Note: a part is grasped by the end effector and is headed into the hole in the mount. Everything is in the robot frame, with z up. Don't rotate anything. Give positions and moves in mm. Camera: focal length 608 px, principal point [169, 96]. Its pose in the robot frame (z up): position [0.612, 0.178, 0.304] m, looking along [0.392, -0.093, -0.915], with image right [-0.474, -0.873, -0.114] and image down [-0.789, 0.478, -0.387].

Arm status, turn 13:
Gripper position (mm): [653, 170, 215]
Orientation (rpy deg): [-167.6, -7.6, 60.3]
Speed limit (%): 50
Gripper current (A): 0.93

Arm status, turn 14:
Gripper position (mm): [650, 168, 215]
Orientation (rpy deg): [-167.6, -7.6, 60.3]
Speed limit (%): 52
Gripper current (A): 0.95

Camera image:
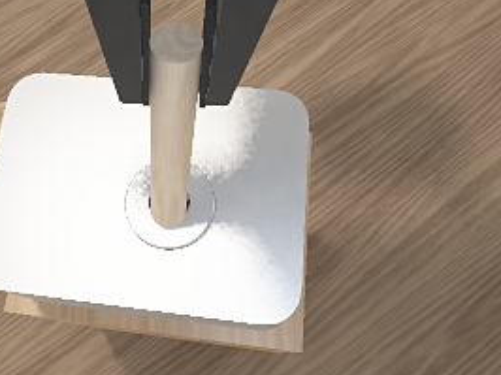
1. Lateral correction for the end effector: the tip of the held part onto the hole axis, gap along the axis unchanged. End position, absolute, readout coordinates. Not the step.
[652, 167, 215]
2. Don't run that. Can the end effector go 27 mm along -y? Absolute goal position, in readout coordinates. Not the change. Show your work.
Now at [650, 168, 215]
Move by [0, -27, 0]
x: 650 + 0 = 650
y: 168 - 27 = 141
z: 215 + 0 = 215
Answer: [650, 141, 215]
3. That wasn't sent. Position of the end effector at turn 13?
[653, 170, 215]
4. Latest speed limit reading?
52%
